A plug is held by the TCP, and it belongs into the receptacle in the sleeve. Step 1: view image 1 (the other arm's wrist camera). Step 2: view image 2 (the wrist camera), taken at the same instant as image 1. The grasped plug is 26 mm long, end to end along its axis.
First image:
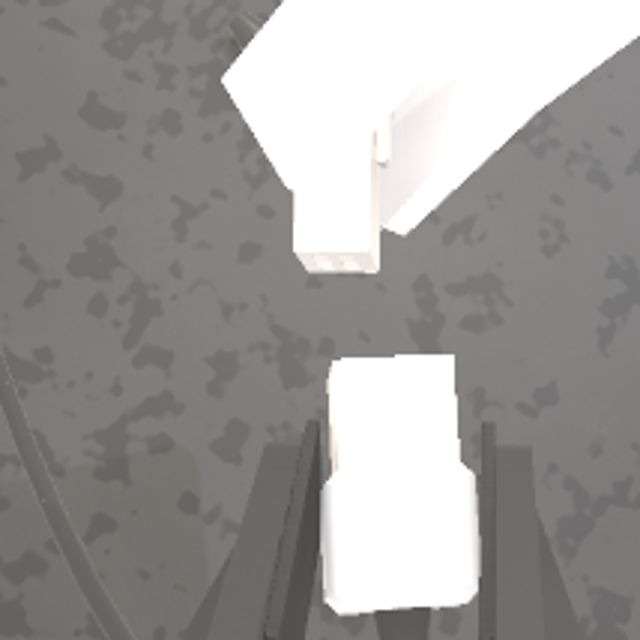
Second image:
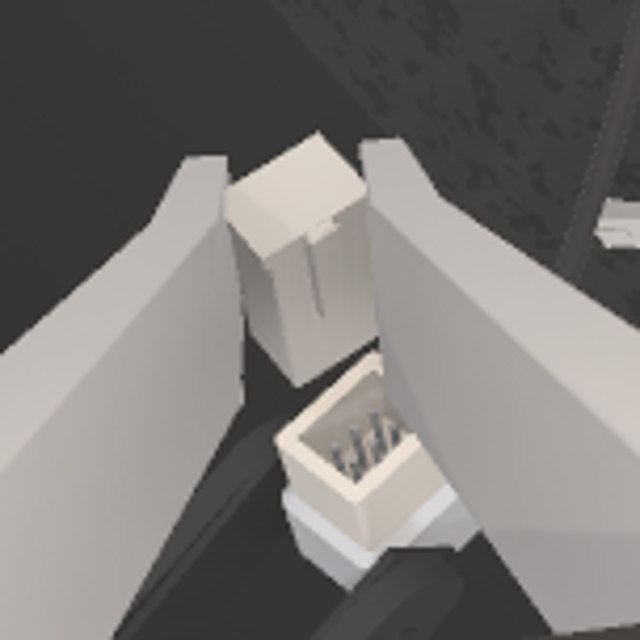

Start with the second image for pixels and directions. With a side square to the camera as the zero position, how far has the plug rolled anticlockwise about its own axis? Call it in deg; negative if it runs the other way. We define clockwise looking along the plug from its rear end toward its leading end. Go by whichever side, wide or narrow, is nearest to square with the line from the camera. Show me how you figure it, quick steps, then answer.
Across its leading end, its midline runs from (274, 362) to (360, 307)
Square to the camera, that would run from (266, 345) to (369, 324)
So it's rolled about 25° anticlockwise
Answer: 25
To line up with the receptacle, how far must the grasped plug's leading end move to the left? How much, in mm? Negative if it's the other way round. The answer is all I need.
-2.2
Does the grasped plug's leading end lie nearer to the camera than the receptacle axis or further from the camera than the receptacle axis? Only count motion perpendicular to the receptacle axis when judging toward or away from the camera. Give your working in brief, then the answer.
The second image: leading end at (317, 335), receptacle at (364, 425)
The first image: leading end at (336, 263), receptacle at (388, 368)
Let g be the gap along the axis, d the offset away from the second image's camera, and s the offset to the right in the second image
s ≈ -2.2 mm
In the second image it looks 10.6 mm out along the axis: 0.54 g + 0.84 d + 0.01 s = 10.6
In the first image it looks 12.2 mm out along the axis: 0.99 g - 0.07 d - 0.13 s = 12.2
Solving: g = 12.4 mm, d = 4.7 mm
Answer: Further
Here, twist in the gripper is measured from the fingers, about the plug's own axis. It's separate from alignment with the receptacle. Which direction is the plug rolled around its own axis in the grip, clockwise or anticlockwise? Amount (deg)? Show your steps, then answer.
Across its leading end, its midline runs from (274, 362) to (360, 307)
Square in the fingers, that would run from (265, 340) to (370, 328)
So it's rolled about 31° anticlockwise
Answer: 31° anticlockwise
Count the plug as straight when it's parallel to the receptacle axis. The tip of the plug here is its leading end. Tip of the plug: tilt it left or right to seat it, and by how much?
Right by 3°
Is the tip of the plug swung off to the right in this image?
No.
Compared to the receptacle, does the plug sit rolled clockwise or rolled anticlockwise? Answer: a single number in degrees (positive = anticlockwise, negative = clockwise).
-10
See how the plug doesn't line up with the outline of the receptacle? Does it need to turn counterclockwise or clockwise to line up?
counterclockwise
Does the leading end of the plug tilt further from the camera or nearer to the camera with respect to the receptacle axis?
Further
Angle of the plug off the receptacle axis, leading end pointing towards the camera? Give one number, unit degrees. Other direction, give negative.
-4
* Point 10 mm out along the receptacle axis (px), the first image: (383, 279)
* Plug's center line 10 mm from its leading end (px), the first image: (340, 177)
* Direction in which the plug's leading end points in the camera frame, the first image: [-0.01, 0.95, -0.32]
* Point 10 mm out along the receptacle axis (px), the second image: (351, 376)
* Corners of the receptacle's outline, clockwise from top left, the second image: (296, 438), (372, 368), (433, 412), (355, 484)
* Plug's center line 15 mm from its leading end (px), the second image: (302, 257)
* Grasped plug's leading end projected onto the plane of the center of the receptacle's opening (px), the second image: (335, 397)
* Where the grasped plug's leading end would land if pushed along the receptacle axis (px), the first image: (342, 371)
